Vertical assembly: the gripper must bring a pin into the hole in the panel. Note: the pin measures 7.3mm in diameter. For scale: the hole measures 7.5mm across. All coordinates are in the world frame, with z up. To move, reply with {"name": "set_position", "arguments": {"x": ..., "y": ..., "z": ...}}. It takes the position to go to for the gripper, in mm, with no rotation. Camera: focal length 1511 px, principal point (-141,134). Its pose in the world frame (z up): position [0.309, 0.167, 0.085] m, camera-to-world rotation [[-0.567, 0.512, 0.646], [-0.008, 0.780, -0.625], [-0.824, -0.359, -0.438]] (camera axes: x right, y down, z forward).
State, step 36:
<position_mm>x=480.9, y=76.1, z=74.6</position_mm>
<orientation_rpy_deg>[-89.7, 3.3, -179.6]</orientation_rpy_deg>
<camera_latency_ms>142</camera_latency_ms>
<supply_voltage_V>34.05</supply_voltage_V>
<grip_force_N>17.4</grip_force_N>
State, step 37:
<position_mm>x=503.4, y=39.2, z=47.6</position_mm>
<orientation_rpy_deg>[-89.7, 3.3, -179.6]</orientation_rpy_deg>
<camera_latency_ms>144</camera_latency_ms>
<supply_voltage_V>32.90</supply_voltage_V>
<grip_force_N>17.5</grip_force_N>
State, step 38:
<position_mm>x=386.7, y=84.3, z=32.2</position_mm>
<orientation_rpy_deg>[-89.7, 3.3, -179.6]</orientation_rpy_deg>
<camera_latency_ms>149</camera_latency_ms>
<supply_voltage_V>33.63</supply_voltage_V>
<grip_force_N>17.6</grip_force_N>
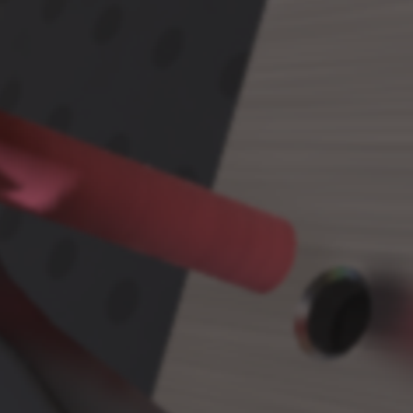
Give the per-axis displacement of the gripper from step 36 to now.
x=-94.2, y=8.2, z=-42.4
